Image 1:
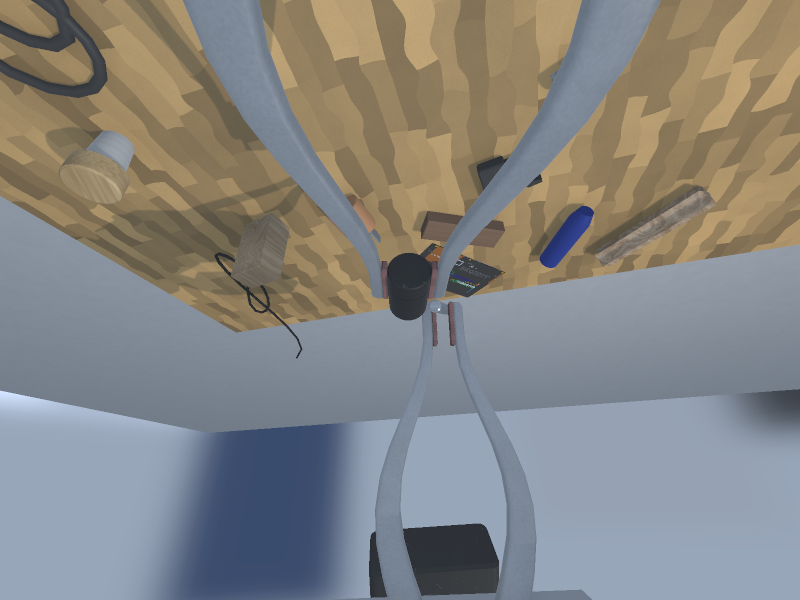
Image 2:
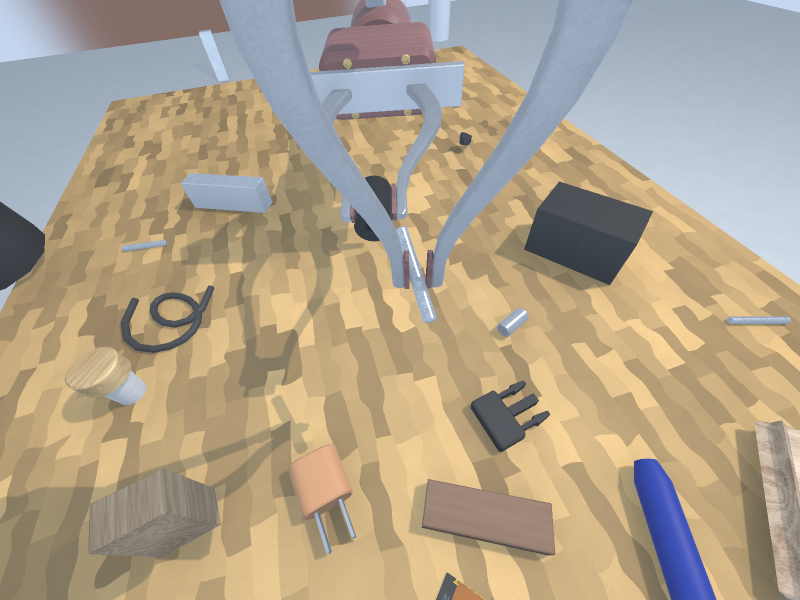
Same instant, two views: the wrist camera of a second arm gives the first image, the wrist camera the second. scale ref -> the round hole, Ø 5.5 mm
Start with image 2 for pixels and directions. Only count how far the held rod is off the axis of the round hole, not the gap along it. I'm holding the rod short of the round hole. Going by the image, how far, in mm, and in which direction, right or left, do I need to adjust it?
11 mm, left

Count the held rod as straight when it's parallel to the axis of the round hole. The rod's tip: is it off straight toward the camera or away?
Toward, by 23°.

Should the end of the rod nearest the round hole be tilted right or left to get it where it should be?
right

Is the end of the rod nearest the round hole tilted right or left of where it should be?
left

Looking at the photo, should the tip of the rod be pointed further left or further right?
It should be pointed further right.

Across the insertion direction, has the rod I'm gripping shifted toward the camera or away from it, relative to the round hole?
It has shifted toward the camera.
